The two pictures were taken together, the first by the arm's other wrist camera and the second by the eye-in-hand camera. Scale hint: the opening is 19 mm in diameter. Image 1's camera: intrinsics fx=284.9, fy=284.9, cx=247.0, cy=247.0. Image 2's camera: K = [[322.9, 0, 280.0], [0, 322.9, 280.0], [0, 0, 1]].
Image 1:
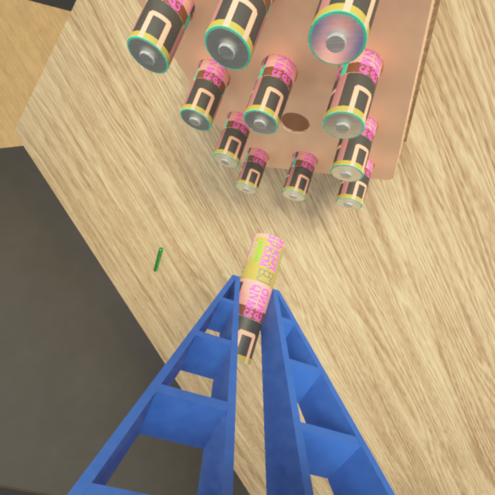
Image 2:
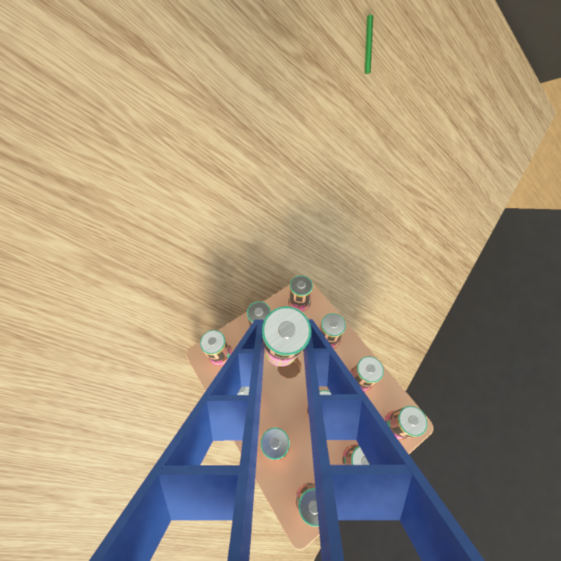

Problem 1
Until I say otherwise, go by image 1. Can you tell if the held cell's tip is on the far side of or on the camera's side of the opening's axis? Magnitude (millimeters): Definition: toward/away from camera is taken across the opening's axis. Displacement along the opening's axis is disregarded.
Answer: camera's side, 9.0 mm

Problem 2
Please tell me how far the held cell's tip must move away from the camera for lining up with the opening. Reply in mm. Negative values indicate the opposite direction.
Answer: 9.0

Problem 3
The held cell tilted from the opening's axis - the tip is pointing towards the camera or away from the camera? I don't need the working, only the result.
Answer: away

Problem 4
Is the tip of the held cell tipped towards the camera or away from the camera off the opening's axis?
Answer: away

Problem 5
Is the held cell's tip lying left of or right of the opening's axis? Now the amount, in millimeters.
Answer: right, 7.7 mm

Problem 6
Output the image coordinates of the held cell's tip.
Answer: (269, 240)

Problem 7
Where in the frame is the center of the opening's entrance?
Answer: (294, 123)

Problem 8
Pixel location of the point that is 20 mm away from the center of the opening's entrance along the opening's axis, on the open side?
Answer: (285, 150)

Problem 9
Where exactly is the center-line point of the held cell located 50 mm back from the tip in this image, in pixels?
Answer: (241, 328)

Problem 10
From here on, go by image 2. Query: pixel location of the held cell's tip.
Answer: (281, 349)

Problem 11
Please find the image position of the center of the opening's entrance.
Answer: (289, 365)

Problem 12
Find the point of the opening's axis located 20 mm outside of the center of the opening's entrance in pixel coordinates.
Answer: (289, 359)

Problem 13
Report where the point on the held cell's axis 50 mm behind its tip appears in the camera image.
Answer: (284, 336)

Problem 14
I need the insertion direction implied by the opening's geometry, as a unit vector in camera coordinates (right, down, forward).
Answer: [0.01, 0.48, 0.88]

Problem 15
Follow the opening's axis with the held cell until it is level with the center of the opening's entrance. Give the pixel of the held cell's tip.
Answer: (282, 379)

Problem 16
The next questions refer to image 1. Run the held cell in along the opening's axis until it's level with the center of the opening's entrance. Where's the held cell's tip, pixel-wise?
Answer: (309, 118)

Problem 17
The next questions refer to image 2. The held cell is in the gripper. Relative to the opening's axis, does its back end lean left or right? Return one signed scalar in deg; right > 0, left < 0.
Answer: 2
